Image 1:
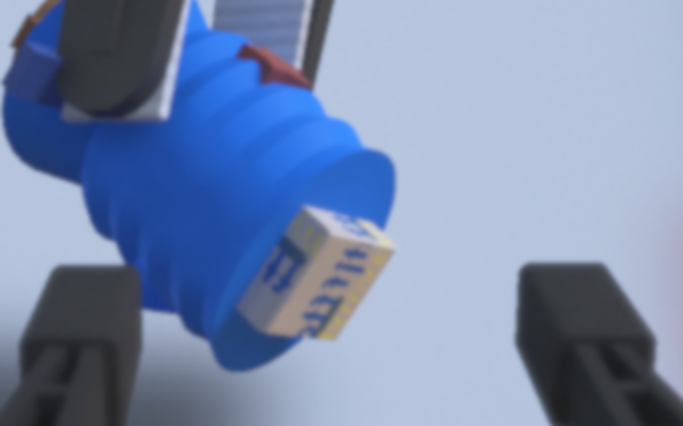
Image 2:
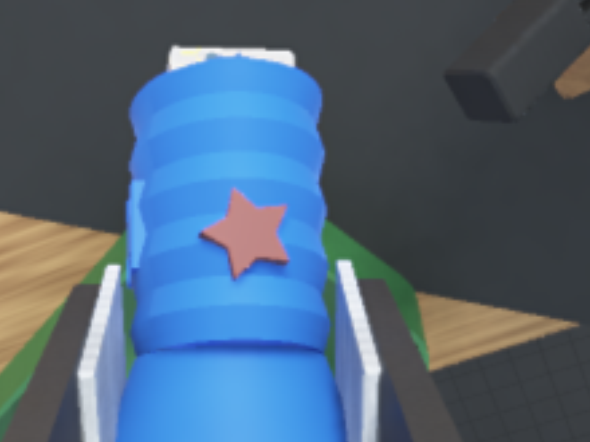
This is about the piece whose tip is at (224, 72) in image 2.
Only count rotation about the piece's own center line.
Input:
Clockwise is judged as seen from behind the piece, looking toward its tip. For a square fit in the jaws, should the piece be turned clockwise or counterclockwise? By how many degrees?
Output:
8 degrees counterclockwise

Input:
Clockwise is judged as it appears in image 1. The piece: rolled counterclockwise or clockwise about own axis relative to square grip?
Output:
counterclockwise
